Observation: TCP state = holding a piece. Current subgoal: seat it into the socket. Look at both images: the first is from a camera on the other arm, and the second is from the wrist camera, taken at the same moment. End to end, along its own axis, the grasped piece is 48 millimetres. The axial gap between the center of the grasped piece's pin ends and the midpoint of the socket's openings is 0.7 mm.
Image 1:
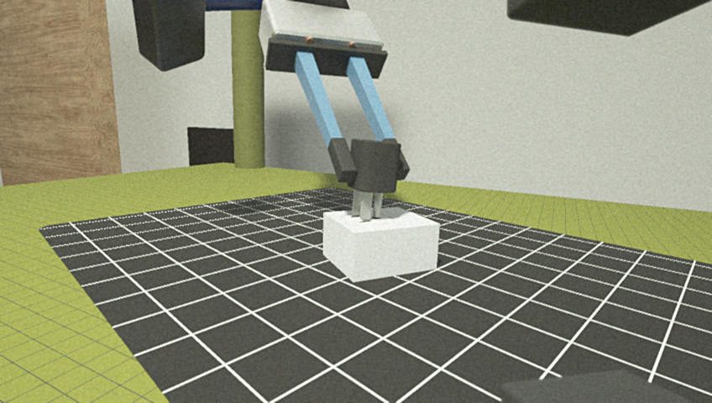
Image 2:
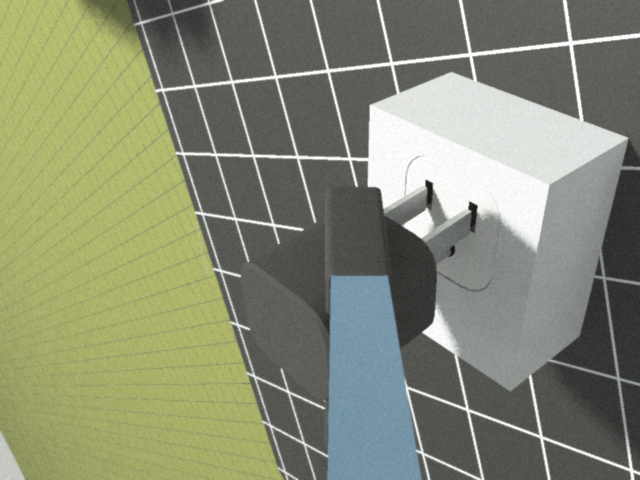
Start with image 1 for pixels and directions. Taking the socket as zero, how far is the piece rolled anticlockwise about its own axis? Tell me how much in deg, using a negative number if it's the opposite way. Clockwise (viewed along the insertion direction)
-1
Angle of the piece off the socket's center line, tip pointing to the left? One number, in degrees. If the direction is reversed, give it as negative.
4
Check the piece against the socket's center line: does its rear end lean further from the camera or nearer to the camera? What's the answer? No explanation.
further
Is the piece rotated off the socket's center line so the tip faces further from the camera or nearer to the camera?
nearer
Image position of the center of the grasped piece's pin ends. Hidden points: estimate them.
(368, 217)
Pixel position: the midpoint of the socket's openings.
(367, 218)
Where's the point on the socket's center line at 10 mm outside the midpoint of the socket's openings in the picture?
(368, 203)
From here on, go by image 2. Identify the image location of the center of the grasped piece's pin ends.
(445, 226)
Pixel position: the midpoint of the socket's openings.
(447, 224)
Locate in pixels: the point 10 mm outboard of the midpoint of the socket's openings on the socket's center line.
(417, 241)
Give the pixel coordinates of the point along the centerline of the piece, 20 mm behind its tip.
(383, 267)
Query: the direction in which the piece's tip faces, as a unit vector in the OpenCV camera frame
[0.75, -0.45, 0.49]
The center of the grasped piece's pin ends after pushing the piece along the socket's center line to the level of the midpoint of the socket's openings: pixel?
(447, 225)
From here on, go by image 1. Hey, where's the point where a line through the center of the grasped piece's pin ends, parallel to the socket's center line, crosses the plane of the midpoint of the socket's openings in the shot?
(368, 218)
